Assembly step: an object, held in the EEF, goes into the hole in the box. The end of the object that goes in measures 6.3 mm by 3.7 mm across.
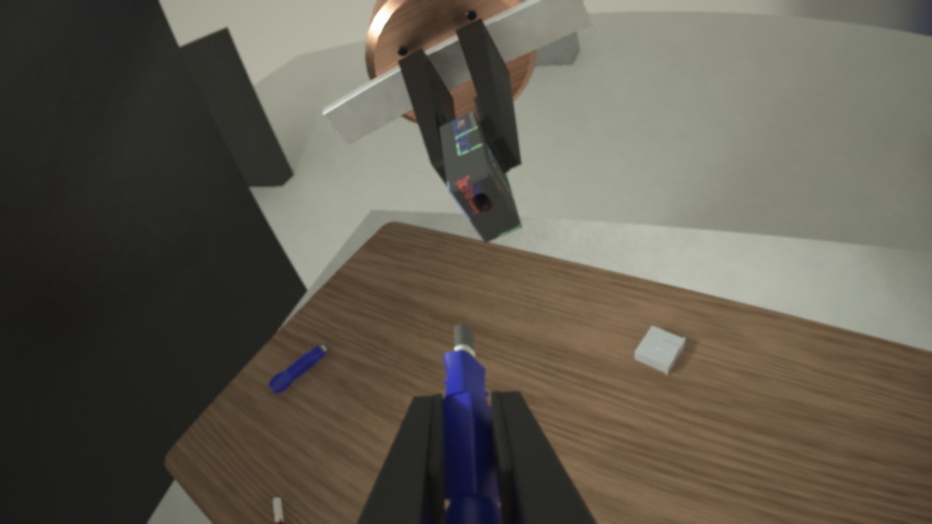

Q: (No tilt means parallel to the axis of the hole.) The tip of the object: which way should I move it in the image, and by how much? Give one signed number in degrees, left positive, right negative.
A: 4°

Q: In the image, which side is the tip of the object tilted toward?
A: Right

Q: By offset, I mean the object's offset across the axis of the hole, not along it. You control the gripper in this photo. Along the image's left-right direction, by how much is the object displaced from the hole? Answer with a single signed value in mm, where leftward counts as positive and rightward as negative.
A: +10.3 mm

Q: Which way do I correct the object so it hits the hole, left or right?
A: right

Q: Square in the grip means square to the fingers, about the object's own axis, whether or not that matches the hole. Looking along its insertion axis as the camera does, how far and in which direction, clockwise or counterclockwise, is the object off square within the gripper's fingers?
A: It's 27° counterclockwise off square in the fingers.

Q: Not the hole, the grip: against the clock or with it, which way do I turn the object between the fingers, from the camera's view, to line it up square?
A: with

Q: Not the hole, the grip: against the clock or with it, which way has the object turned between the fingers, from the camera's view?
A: against

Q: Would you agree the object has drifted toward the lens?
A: No

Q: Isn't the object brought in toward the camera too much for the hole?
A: No

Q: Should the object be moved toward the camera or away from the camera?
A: toward the camera
